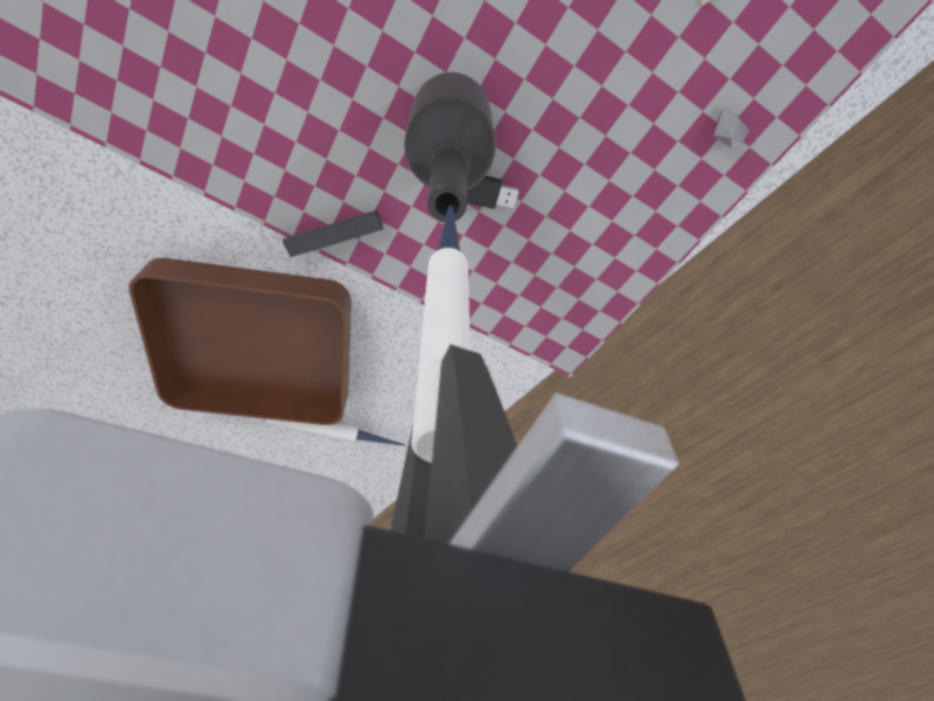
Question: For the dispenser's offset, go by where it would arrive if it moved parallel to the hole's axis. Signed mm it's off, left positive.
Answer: -1.4 mm
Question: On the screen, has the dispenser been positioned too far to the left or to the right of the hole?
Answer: It has been positioned too far to the right.
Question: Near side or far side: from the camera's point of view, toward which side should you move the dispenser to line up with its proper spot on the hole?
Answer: Far side
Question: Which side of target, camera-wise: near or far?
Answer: Near.
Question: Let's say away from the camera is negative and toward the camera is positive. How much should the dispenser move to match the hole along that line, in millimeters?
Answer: -2.6 mm
